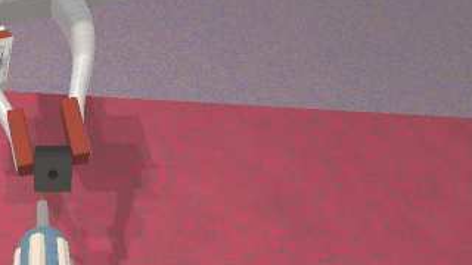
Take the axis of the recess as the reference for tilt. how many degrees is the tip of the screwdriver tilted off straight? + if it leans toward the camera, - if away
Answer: +3°
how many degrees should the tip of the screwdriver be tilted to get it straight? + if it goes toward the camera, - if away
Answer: -3°
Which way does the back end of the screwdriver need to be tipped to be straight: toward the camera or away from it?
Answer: The back end needs to be tipped toward the camera.
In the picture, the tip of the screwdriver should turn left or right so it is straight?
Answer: right
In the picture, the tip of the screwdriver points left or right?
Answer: left
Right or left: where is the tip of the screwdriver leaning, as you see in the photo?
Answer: left
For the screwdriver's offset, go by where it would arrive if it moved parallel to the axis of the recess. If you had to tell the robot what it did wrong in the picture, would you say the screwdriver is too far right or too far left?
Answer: I'd say it's too far left.
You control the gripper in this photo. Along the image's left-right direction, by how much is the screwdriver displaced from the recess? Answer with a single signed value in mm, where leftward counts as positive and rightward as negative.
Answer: +4.1 mm
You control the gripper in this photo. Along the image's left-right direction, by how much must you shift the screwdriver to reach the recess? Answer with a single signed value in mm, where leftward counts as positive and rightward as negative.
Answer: -4.1 mm
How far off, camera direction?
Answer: 6.2 mm too far from the camera.
